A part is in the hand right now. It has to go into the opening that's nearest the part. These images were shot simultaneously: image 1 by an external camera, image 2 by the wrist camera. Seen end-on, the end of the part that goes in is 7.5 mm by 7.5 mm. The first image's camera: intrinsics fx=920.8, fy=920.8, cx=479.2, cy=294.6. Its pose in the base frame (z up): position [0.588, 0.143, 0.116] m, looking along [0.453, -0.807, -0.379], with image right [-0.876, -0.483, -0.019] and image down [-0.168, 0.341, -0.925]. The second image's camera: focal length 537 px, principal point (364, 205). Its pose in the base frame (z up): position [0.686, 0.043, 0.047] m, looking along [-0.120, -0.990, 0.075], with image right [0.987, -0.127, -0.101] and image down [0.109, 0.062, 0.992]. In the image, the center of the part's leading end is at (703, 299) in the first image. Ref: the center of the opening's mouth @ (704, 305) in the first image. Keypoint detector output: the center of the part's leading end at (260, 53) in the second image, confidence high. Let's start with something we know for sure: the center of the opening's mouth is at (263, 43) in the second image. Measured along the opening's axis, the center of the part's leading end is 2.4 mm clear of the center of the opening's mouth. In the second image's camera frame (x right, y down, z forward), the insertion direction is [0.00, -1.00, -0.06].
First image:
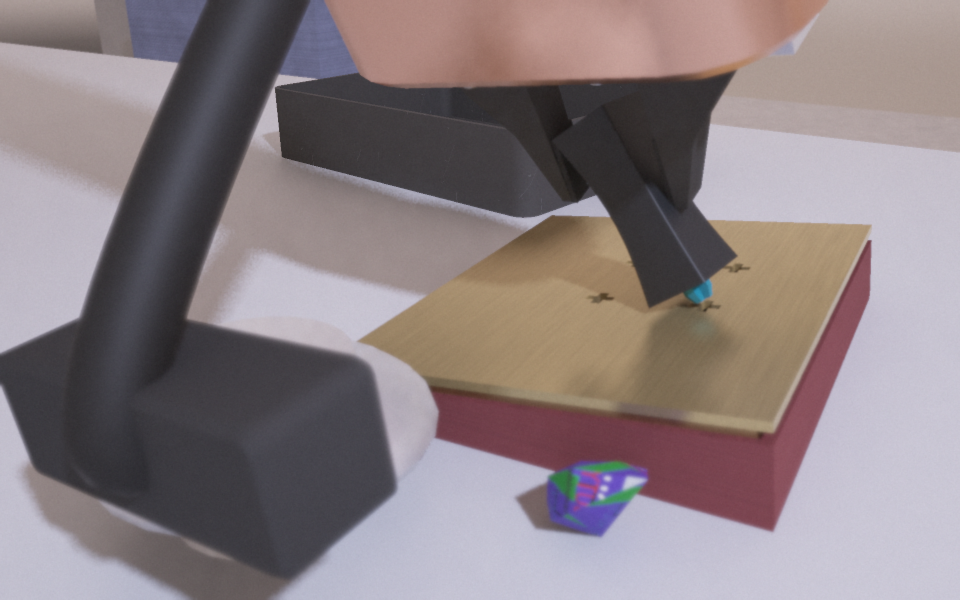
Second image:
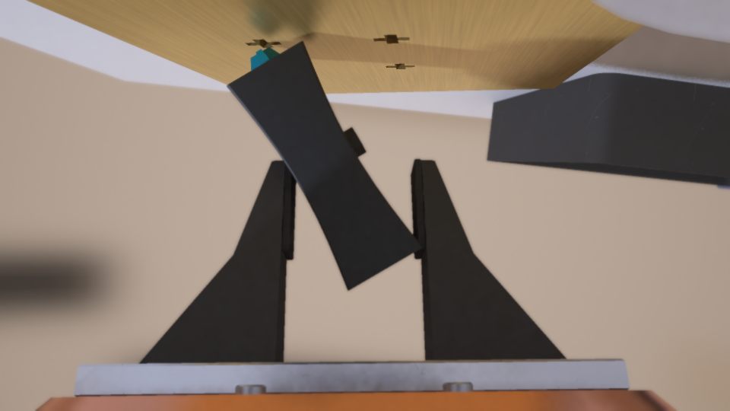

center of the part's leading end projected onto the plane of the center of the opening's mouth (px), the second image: (260, 42)
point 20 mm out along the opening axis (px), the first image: (702, 232)

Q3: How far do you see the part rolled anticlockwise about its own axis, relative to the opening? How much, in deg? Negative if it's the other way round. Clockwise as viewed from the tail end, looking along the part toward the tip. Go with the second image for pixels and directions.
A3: -8.5

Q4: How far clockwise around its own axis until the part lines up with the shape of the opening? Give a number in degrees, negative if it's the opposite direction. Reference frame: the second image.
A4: -8.5
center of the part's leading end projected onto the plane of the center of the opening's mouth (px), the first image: (704, 308)
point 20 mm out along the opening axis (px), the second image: (264, 132)

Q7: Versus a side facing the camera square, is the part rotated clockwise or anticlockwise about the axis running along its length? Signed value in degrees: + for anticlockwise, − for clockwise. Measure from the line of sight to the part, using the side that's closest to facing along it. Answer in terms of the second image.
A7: 1.9
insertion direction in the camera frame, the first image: [0.11, 0.94, 0.33]

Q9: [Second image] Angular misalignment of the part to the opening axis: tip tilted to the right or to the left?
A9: left

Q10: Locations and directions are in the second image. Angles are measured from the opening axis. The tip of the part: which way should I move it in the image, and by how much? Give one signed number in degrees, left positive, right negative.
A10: -29.4°

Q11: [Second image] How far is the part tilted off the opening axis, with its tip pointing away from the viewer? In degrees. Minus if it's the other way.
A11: 6.5

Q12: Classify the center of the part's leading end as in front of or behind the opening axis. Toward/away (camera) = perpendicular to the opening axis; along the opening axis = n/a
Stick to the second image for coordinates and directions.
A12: in front
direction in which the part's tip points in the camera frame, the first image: [0.50, 0.87, -0.01]

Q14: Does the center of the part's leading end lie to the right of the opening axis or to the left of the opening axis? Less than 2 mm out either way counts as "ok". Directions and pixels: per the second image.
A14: ok
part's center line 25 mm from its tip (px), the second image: (316, 149)
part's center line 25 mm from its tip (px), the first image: (655, 215)

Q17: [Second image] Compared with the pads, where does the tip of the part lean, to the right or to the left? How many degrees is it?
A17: 30.1° left

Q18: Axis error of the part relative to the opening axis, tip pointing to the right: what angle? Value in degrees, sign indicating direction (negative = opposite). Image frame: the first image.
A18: 27.4
